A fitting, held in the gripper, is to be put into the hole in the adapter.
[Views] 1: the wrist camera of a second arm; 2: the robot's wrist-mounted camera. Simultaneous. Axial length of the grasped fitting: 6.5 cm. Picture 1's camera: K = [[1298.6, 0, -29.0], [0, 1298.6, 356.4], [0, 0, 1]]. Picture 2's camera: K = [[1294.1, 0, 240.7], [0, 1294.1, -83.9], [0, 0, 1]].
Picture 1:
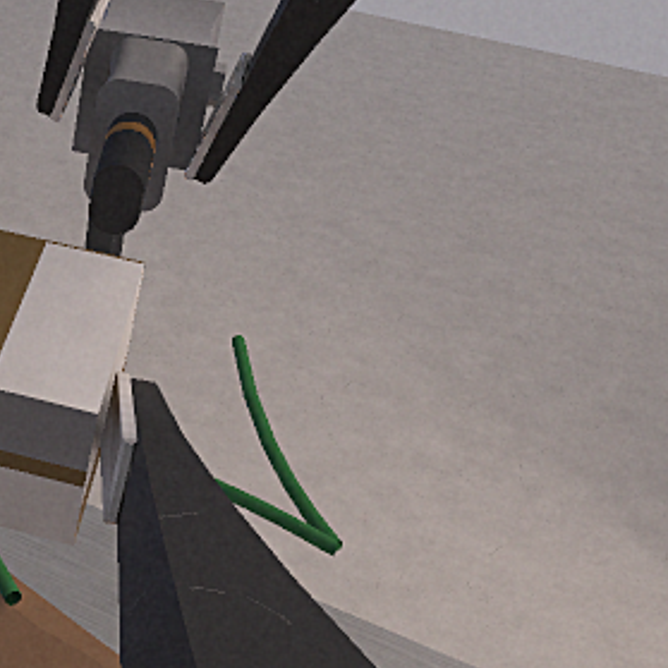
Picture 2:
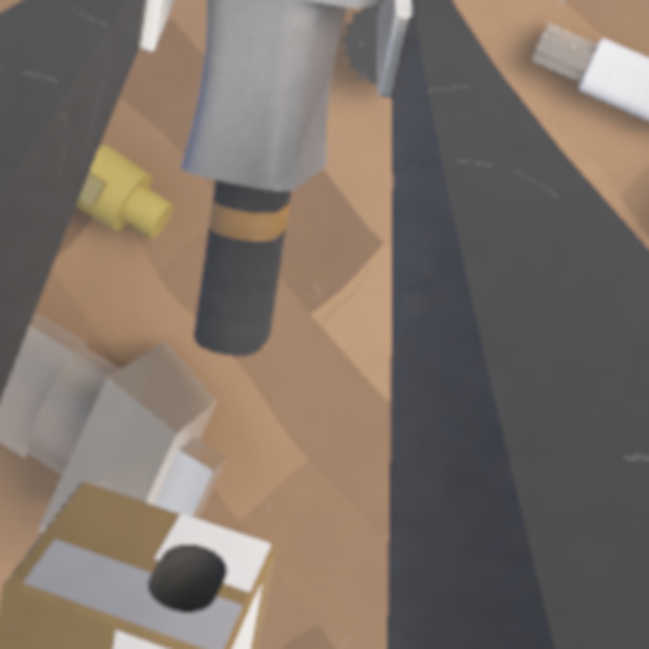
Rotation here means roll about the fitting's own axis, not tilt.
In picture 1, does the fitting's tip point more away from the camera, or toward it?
toward

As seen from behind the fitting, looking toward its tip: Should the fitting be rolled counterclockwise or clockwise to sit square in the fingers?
counterclockwise

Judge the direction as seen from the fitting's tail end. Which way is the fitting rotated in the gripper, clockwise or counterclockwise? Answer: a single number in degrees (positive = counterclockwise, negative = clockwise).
-13.6
